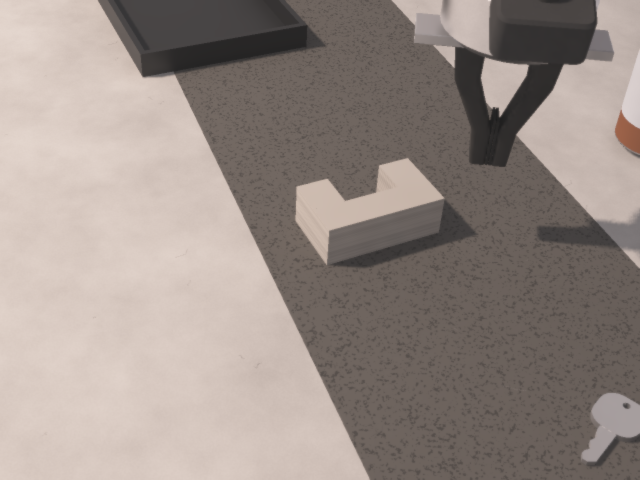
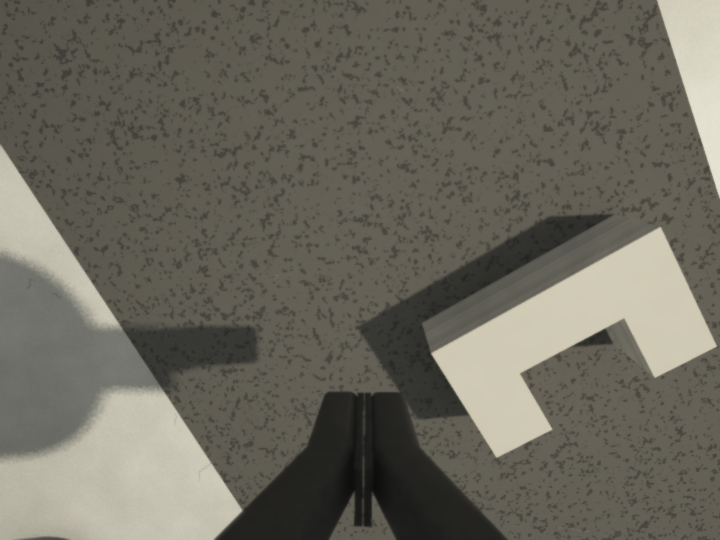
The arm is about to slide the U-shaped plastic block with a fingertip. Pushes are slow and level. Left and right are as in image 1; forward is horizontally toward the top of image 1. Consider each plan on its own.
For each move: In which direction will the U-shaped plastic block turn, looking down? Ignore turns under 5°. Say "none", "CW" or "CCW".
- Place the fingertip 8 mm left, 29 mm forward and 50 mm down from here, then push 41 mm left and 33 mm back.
CW
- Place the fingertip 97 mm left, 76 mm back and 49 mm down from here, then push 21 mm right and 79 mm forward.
CW
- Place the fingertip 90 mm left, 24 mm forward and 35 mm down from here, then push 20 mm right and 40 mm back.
CCW
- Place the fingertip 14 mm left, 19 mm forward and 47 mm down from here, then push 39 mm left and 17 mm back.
none
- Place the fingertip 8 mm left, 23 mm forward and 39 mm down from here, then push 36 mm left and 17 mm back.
none
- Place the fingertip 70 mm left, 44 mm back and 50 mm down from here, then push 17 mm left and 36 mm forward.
CW
